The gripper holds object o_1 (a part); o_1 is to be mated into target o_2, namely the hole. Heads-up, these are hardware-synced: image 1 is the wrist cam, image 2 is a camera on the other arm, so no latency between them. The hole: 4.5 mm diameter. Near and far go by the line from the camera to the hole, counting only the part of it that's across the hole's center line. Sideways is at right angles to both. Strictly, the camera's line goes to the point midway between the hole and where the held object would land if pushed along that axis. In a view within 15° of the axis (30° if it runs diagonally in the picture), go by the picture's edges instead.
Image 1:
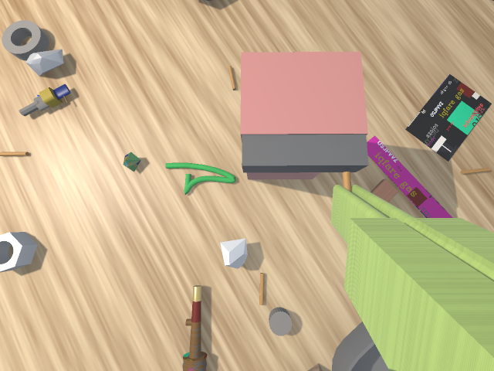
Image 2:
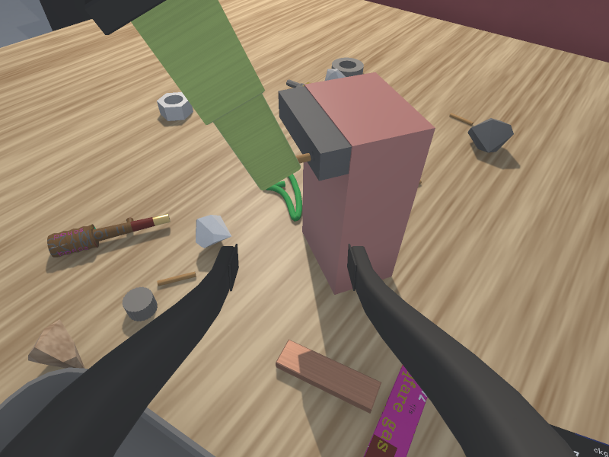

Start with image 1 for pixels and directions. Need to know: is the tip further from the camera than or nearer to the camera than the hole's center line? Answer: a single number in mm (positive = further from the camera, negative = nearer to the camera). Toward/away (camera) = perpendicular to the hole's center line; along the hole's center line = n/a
0

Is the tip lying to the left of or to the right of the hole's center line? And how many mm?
0 mm

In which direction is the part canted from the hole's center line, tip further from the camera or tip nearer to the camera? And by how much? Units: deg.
0.1° further
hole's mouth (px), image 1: (345,168)
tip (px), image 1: (346,172)
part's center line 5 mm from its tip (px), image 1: (346,181)
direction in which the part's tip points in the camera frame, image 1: [0.00, -0.98, 0.18]
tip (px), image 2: (309,157)
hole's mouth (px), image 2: (313,156)
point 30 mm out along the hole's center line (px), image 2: (256,168)
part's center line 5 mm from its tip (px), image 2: (300,159)
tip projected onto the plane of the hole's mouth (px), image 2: (313,156)
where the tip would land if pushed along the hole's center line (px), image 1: (346,168)
